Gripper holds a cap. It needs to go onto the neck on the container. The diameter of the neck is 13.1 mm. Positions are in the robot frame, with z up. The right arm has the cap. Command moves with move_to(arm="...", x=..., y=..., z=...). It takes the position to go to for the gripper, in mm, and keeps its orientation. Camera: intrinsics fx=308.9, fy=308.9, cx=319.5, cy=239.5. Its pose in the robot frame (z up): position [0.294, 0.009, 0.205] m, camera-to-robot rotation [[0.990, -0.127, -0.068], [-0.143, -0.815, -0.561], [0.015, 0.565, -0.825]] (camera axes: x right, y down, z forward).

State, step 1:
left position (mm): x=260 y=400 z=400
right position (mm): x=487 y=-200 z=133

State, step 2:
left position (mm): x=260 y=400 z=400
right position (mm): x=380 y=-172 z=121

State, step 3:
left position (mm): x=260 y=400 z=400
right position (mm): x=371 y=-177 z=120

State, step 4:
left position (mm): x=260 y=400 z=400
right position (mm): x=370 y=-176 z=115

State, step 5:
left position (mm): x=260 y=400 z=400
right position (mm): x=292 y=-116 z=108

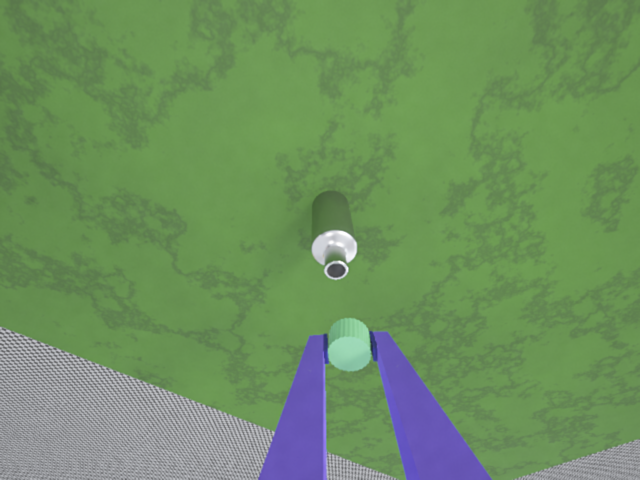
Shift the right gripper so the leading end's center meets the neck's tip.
move_to(arm="right", x=289, y=-103, z=75)
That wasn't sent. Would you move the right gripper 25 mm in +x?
move_to(arm="right", x=317, y=-116, z=108)
